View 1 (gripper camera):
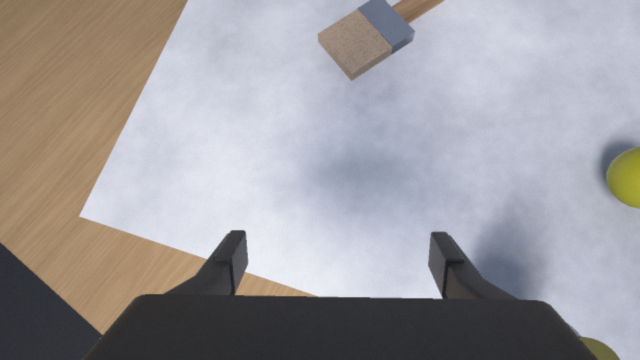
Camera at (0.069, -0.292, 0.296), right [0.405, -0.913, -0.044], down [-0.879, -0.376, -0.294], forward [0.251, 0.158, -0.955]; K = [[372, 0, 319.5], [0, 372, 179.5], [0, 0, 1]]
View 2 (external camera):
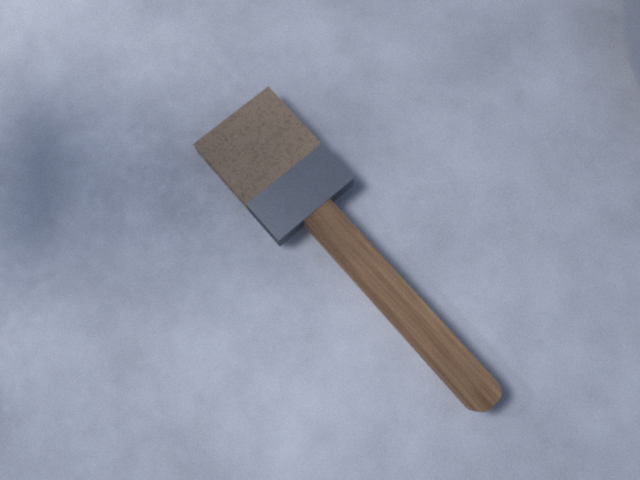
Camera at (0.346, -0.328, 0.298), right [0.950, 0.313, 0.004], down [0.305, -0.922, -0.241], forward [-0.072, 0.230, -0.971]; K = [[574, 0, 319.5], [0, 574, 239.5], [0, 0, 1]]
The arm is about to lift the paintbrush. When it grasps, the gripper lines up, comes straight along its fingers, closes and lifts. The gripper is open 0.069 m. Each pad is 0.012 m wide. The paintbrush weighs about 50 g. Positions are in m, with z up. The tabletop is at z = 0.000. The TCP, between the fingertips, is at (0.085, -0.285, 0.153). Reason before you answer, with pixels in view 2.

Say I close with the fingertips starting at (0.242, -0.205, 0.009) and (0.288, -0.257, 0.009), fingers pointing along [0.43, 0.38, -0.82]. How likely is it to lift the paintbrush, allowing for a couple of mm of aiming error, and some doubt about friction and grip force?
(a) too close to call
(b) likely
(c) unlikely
Open fingertips: (208, 102) and (254, 213)
Their height above the table: 0.009 m
Way in: a finger hits the paintbrush at (253, 212).
Answer: c
